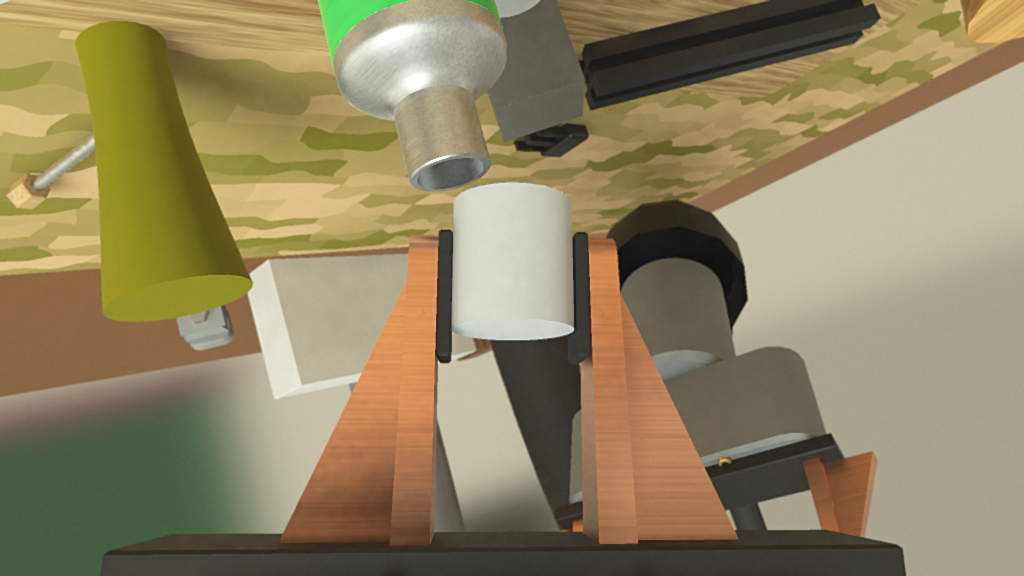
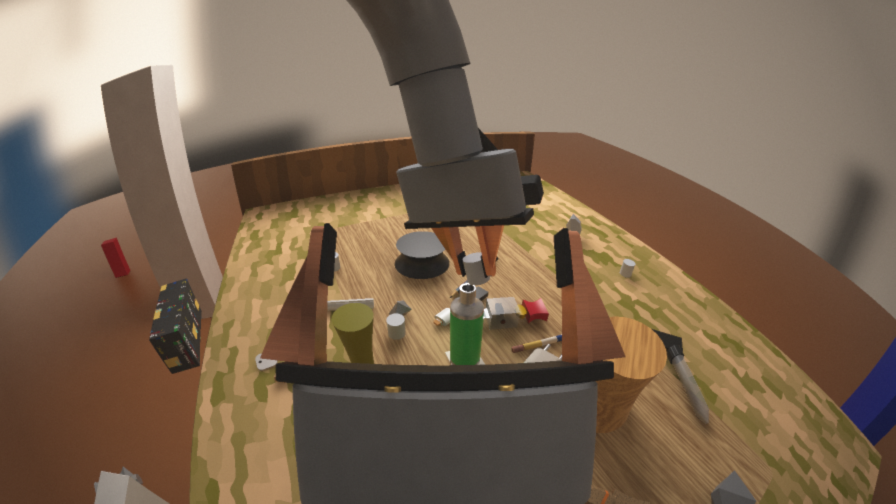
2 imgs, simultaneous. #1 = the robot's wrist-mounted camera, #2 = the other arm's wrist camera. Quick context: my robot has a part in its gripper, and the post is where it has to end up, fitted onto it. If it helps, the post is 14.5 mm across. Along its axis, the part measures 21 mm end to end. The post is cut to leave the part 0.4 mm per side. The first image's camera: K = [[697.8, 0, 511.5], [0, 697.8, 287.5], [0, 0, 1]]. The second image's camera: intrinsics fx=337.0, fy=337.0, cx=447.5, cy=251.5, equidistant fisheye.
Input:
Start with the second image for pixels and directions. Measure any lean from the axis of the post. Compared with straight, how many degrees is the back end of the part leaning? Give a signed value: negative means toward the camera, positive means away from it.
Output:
+6°
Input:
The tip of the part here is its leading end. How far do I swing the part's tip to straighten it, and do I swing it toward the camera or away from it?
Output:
6°, away from the camera
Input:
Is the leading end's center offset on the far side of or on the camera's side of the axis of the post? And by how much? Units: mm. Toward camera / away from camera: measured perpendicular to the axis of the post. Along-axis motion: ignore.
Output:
0 mm
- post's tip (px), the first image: [451, 174]
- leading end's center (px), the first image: [512, 203]
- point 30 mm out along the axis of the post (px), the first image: [493, 340]
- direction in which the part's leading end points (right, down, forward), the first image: [0.00, -0.97, 0.23]
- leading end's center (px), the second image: [478, 280]
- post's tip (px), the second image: [467, 287]
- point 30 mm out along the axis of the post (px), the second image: [469, 258]
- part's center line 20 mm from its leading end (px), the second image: [474, 259]
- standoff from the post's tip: 9 mm
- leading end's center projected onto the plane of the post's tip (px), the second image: [478, 288]
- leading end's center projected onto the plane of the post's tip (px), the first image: [499, 155]
